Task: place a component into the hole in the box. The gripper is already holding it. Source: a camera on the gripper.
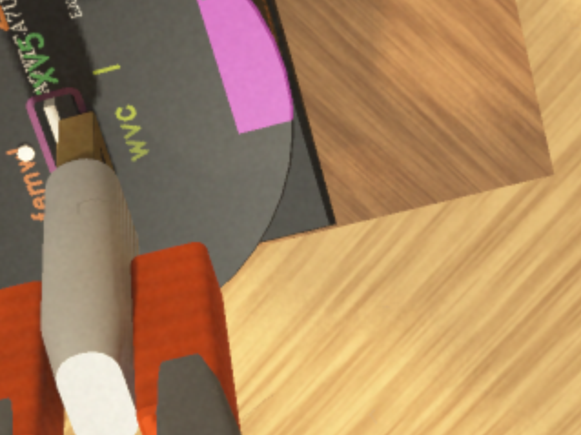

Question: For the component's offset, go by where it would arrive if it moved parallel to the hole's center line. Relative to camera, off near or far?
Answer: Far
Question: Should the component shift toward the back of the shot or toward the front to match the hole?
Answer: Toward the front
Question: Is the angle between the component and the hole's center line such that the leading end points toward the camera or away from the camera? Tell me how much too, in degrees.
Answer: 4° away
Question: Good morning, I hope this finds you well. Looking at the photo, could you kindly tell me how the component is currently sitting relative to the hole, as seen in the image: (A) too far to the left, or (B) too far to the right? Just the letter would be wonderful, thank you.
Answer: B
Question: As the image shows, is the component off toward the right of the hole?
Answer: Yes
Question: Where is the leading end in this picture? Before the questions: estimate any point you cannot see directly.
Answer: (90, 157)
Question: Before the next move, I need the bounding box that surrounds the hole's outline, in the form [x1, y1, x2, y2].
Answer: [32, 92, 103, 188]
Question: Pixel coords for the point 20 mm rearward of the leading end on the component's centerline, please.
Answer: (93, 256)
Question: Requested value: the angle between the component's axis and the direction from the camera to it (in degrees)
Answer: 30
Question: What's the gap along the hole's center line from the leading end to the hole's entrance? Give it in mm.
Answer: 1.5 mm
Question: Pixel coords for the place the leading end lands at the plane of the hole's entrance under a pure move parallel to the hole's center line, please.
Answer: (90, 150)
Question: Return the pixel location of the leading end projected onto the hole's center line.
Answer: (68, 148)
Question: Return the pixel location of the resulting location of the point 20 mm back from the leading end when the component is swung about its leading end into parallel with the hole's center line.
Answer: (89, 266)
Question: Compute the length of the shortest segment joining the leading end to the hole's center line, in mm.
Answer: 3.0
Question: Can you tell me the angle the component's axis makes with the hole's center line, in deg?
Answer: 4
